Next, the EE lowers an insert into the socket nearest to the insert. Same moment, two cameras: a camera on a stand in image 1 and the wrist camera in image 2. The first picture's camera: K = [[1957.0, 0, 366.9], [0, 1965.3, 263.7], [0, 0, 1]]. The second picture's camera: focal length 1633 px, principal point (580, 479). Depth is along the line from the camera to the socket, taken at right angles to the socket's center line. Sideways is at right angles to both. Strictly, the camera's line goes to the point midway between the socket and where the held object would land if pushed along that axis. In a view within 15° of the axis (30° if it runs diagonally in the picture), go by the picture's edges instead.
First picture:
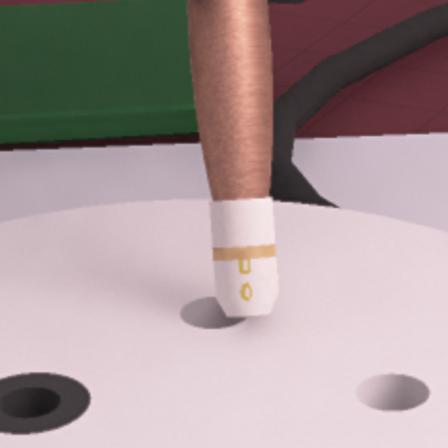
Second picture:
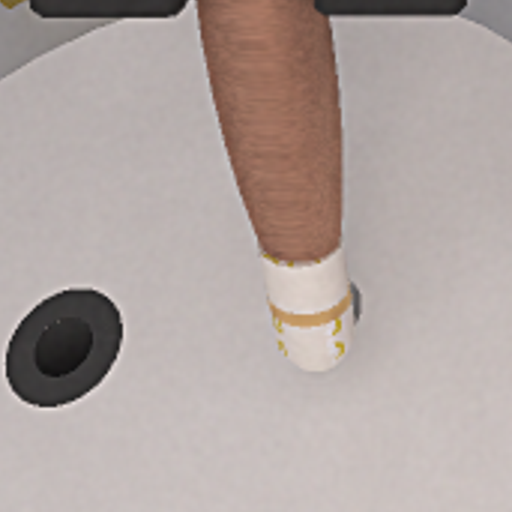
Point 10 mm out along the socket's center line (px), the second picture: (267, 252)
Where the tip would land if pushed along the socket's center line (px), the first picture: (248, 323)
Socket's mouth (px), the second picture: (321, 312)
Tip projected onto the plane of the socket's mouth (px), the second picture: (324, 358)
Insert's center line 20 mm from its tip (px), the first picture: (235, 123)

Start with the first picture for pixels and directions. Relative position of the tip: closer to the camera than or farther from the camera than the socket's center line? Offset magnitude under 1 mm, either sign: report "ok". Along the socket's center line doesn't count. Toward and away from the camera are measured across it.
Closer

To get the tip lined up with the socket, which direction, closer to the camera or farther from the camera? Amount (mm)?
2.8 mm farther
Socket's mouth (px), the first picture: (214, 312)
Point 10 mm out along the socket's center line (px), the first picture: (211, 227)
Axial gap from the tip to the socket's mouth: 1.0 mm
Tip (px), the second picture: (318, 352)
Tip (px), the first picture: (248, 314)
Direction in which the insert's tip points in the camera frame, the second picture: [0.00, 0.67, 0.74]

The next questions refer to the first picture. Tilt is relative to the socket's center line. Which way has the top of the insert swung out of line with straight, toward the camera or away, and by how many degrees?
Away from the camera, 25°

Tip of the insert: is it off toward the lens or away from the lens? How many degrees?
Toward the lens, 25°
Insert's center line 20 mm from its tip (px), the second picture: (286, 155)

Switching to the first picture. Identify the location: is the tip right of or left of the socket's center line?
Right
